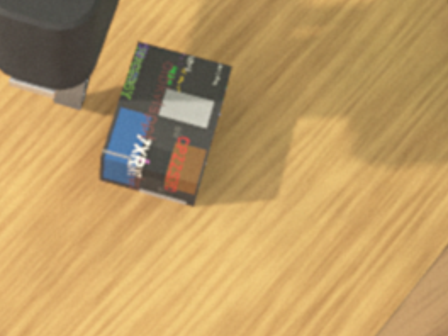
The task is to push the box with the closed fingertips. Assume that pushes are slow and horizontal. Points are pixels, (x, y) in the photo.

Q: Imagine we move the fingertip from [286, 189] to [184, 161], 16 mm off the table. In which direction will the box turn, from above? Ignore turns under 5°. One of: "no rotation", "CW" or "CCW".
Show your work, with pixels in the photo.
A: In the photo, it goes mostly left.
The center of mass is at [165, 123].
The push's line passes below the center of mass.
Pushing left, below the center of mass, turns it clockwise.
Answer: CW
